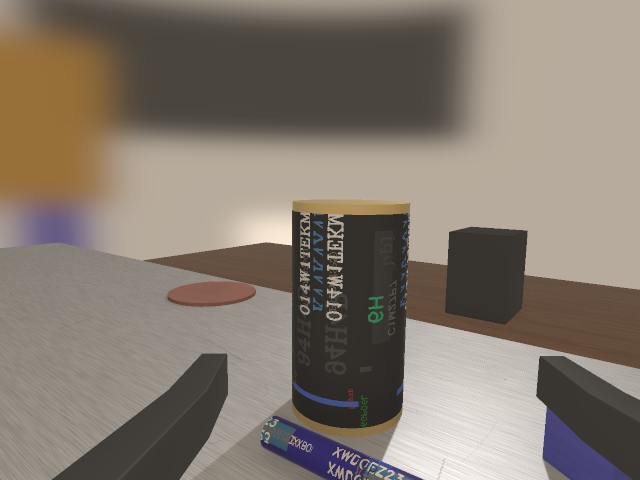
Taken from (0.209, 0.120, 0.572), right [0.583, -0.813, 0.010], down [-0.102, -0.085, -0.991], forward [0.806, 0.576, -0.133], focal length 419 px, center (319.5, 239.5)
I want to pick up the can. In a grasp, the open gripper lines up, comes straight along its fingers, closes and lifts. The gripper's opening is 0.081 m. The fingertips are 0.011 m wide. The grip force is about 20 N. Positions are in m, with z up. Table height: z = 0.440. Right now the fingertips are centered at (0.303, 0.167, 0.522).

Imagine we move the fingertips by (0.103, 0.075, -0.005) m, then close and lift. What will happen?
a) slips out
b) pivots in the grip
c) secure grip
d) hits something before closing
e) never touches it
c
